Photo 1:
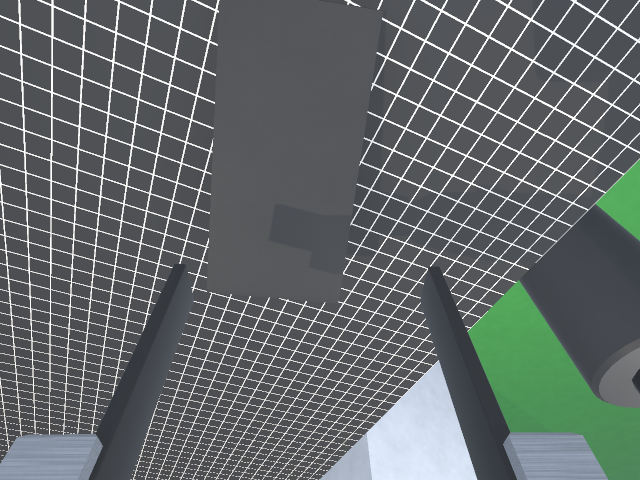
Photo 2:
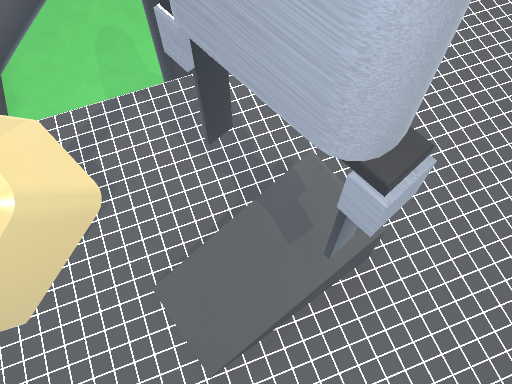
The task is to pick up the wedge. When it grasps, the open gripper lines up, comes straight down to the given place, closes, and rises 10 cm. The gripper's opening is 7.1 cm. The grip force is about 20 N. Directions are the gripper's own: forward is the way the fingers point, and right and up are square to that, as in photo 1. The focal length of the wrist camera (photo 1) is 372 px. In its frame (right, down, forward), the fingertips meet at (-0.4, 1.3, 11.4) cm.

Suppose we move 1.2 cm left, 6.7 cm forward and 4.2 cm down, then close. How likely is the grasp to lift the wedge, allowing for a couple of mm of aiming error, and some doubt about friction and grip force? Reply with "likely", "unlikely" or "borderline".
borderline

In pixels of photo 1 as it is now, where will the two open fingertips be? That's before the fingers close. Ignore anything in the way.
(216, 251) and (354, 253)

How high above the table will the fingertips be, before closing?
0.5 cm

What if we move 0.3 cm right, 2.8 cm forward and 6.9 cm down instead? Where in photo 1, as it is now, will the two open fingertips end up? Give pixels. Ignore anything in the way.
(238, 349) and (387, 349)

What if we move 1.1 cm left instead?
(153, 280) and (387, 282)

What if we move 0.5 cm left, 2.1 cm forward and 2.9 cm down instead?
(204, 298) and (384, 299)

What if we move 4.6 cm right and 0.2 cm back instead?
(343, 285) and (572, 287)
